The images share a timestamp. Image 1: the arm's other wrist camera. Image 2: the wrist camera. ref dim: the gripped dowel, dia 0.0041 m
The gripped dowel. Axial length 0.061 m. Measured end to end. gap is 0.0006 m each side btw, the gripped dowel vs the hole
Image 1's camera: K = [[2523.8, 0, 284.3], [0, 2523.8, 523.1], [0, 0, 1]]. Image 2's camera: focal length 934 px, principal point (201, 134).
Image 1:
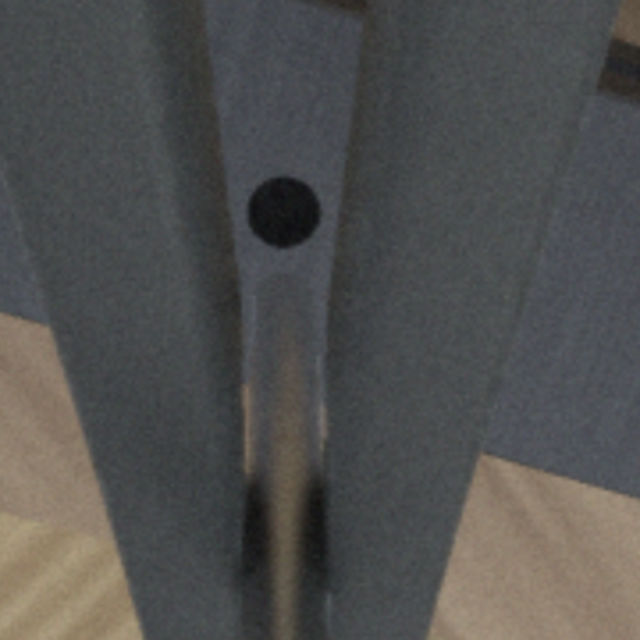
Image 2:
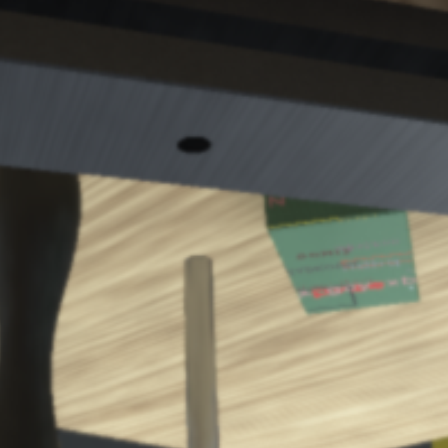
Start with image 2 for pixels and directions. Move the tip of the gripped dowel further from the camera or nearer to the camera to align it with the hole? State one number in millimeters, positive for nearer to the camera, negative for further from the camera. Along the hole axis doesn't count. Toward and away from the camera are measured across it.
+0.5
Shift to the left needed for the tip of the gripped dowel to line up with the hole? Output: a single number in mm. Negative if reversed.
0.0
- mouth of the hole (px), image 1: (283, 212)
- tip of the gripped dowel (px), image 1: (284, 300)
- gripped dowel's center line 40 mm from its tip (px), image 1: (284, 553)
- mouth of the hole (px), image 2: (194, 145)
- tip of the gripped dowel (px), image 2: (197, 259)
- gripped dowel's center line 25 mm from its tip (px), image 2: (203, 443)
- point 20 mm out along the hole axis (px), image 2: (198, 270)
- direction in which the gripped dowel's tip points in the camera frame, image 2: [-0.03, -0.86, 0.51]
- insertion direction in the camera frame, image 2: [-0.03, -0.86, 0.51]
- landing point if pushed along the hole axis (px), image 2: (194, 146)
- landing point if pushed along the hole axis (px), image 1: (284, 219)
